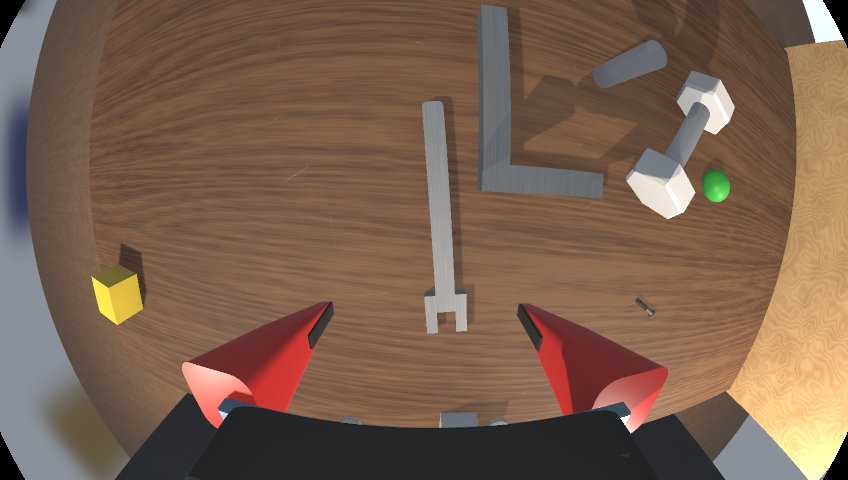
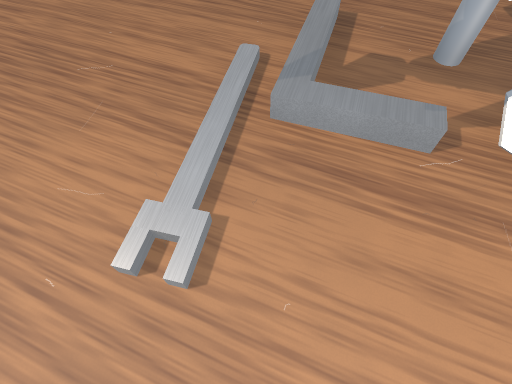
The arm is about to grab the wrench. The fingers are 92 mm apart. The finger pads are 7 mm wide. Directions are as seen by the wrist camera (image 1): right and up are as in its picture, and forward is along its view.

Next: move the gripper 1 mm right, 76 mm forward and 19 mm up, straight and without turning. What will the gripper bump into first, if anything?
Nothing

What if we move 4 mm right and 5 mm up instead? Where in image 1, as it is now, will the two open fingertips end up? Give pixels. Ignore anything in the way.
(340, 298) and (525, 300)

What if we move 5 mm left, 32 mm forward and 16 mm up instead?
(341, 269) and (494, 271)

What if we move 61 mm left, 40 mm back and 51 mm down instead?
(208, 410) and (388, 448)

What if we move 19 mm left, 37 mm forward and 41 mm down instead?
(327, 353) and (467, 358)
